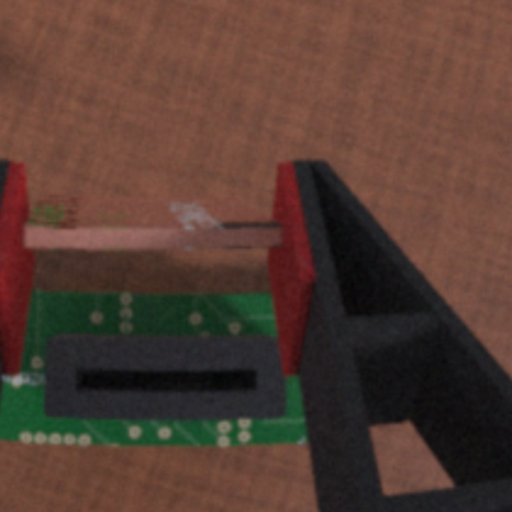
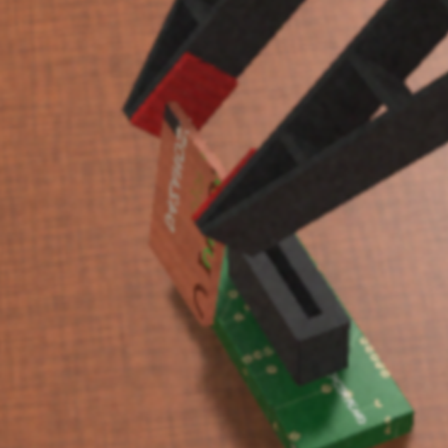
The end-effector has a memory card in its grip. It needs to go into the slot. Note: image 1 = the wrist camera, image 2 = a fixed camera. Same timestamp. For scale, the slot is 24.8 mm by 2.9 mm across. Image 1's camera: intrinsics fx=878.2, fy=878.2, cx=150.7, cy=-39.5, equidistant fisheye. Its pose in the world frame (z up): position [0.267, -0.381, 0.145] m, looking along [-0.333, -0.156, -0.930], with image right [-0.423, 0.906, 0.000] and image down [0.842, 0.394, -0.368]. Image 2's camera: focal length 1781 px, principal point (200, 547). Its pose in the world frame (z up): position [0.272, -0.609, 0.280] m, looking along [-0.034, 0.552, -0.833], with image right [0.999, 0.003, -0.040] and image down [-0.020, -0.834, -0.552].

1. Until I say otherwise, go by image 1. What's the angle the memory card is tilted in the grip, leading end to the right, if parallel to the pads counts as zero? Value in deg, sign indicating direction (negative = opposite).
-4

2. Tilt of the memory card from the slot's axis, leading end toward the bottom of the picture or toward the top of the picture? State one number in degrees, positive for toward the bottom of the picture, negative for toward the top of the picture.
-11

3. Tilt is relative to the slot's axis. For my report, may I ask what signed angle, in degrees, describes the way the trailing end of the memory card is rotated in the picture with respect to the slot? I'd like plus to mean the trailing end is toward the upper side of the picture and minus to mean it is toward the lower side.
-11°

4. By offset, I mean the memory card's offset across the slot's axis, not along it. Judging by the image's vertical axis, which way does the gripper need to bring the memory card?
Down

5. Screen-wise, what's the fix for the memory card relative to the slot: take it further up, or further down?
Take it further down on the screen.

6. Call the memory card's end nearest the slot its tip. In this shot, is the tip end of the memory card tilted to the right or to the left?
It's tilted to the left.

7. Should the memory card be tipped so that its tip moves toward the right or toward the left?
Its tip should move toward the right.

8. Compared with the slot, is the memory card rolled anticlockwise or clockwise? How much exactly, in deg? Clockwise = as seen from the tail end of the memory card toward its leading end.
1° anticlockwise
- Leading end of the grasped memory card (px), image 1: (138, 203)
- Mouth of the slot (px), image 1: (165, 380)
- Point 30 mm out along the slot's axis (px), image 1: (170, 408)
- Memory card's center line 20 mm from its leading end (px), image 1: (147, 222)
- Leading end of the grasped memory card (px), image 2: (179, 284)
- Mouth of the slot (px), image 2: (287, 272)
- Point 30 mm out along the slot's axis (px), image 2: (287, 158)
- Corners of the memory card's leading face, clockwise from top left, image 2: (148, 245), (158, 243), (212, 324), (201, 327)
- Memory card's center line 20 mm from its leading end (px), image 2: (191, 197)
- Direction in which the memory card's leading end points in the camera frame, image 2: [-0.12, 0.66, 0.74]
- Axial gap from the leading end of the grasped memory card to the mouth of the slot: 12.1 mm
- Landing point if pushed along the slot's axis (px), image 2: (182, 327)
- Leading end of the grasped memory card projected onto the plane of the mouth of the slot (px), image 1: (139, 212)
